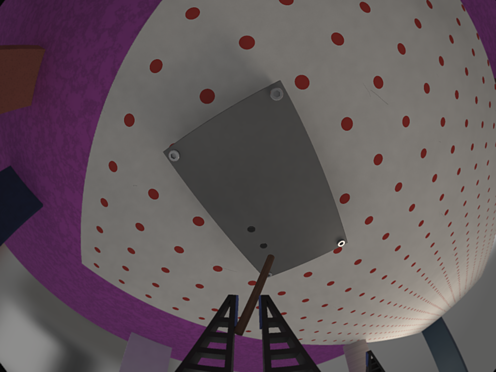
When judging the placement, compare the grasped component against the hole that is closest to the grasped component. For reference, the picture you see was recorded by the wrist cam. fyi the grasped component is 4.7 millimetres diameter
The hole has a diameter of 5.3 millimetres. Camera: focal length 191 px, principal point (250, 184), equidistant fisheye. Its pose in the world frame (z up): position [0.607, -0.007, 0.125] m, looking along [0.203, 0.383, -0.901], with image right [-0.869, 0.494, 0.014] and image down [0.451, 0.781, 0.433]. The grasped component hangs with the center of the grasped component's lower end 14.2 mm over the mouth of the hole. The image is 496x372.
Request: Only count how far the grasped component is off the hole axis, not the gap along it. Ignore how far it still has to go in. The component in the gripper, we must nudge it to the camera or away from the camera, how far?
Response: Away from the camera, 3.0 mm.

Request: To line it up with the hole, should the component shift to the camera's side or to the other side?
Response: the other side

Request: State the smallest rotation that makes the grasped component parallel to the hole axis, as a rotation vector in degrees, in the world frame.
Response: [-11, -18, 0]

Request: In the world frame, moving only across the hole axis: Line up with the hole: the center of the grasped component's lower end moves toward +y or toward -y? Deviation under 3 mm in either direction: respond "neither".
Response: neither

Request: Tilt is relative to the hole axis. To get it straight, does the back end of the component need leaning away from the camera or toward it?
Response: Away from the camera

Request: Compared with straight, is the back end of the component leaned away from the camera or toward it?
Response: Toward the camera

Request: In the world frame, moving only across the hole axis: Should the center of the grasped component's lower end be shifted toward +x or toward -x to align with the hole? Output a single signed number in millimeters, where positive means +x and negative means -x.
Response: +4.9

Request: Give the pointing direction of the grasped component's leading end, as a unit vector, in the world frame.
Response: [-0.30, 0.19, -0.93]

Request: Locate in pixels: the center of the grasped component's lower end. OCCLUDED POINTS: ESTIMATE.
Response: (271, 257)

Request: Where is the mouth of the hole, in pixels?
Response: (263, 245)

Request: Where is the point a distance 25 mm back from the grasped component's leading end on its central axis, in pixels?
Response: (258, 286)

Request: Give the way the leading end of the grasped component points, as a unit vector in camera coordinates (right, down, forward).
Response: [0.34, -0.39, 0.85]

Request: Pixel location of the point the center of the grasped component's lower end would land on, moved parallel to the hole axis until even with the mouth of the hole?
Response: (269, 242)
